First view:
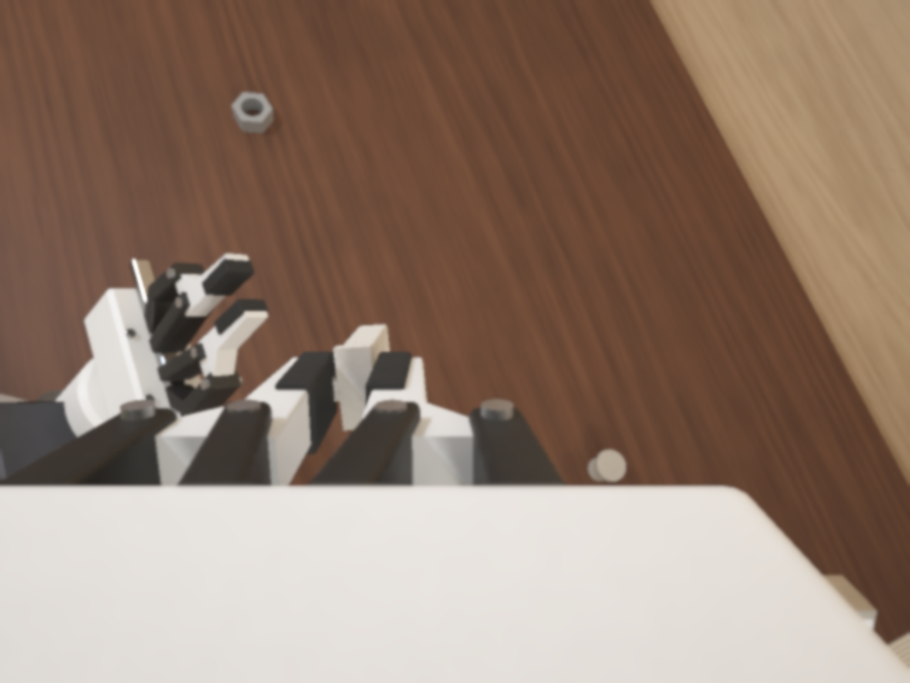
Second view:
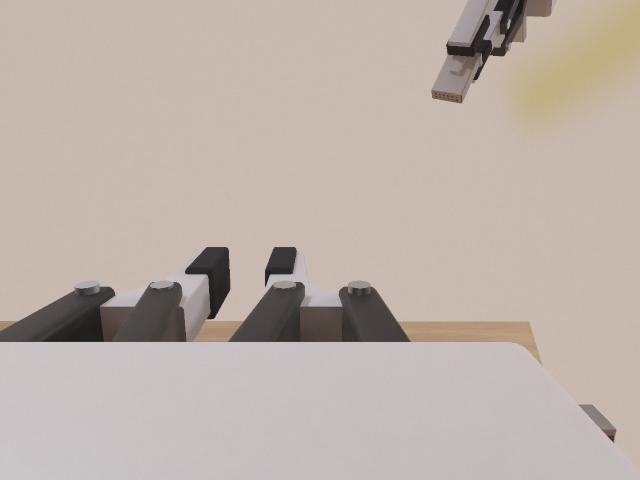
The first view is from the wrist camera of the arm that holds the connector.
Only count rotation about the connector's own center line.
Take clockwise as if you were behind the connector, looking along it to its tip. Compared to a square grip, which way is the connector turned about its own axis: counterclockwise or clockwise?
Counterclockwise
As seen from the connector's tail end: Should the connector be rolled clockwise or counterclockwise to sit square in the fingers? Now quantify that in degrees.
5° clockwise
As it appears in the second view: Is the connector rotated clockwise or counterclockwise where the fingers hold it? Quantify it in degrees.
5° clockwise
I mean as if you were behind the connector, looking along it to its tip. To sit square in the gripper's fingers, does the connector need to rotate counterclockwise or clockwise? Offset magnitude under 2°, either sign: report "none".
Clockwise
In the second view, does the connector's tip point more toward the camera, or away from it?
Toward
